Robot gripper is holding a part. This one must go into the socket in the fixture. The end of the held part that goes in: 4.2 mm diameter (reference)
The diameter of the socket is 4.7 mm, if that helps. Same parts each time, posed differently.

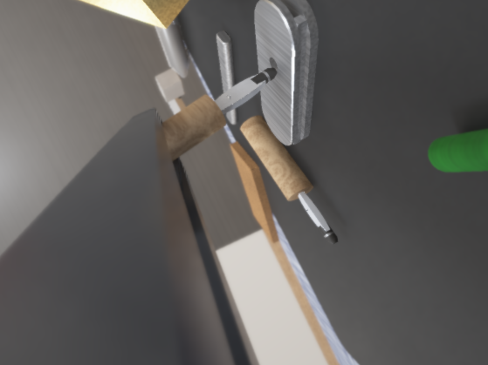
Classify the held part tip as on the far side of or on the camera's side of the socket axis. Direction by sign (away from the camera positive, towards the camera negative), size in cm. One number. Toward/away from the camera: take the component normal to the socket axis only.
0.08

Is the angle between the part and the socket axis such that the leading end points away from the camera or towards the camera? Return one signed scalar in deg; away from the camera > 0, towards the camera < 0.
6

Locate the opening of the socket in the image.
(273, 64)

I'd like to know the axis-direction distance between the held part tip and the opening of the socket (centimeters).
0.03 cm

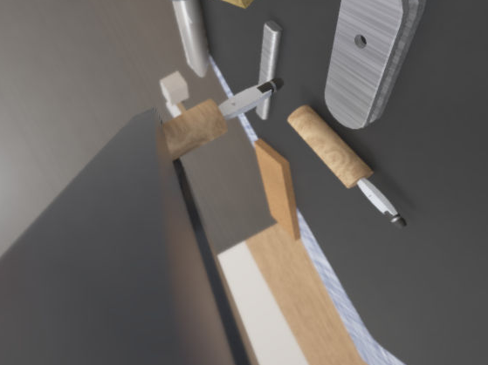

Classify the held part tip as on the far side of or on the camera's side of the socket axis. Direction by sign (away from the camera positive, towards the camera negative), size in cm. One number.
0.17

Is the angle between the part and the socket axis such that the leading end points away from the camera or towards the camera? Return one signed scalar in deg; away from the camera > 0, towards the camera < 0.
0

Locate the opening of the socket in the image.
(360, 41)

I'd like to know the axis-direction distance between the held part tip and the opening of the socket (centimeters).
2.78 cm

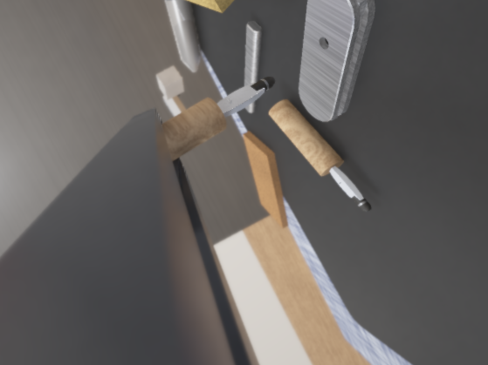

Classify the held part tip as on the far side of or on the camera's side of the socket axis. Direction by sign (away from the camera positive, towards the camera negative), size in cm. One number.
-0.61

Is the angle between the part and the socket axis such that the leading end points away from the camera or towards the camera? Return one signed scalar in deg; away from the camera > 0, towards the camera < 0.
7

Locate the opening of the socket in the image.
(323, 43)

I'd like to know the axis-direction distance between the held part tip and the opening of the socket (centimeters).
2.52 cm

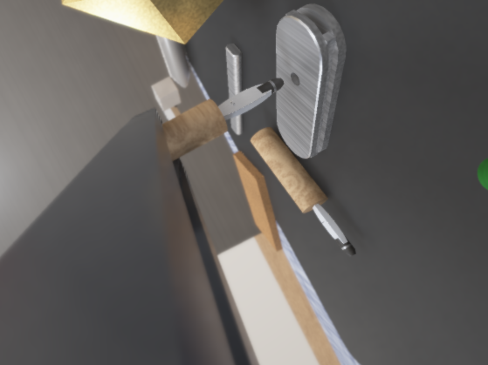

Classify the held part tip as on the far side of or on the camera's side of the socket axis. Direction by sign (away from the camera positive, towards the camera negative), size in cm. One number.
0.04

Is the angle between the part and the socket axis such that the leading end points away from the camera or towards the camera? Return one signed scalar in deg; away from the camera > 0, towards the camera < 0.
2

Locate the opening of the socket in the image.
(295, 79)

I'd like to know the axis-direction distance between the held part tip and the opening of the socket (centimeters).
0.40 cm

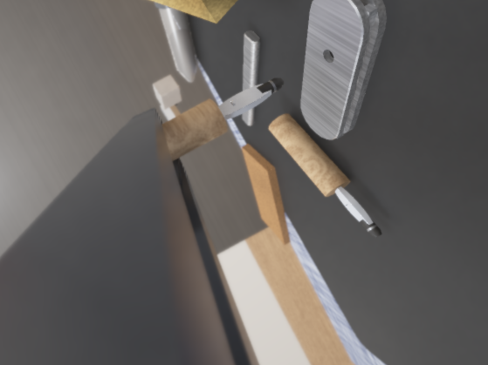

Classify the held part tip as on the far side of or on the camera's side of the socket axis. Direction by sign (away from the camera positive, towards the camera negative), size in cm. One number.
0.00

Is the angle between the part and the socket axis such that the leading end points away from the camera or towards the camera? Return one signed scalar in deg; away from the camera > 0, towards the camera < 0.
0

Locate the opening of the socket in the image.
(328, 56)

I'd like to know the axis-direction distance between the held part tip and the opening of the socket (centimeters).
1.75 cm

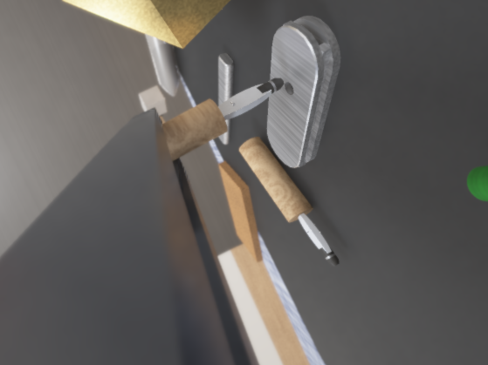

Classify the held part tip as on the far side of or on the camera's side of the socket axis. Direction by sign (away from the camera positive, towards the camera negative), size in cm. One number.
-0.19

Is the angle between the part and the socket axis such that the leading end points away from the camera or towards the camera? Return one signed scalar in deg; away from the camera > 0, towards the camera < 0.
-2

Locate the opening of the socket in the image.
(289, 88)

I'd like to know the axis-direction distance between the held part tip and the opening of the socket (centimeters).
0.23 cm

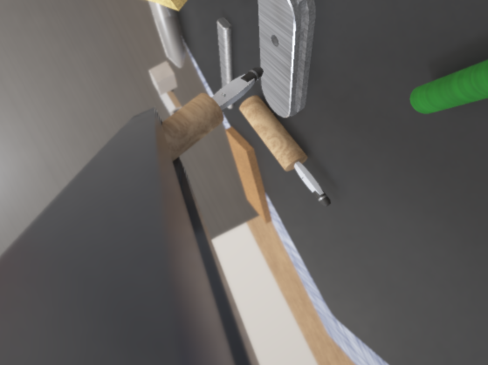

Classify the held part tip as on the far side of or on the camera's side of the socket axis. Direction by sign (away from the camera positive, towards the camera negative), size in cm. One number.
-0.70

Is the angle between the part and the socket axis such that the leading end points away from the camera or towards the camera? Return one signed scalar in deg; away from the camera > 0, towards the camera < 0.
14

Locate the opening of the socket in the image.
(274, 40)

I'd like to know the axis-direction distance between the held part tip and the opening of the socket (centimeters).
1.21 cm
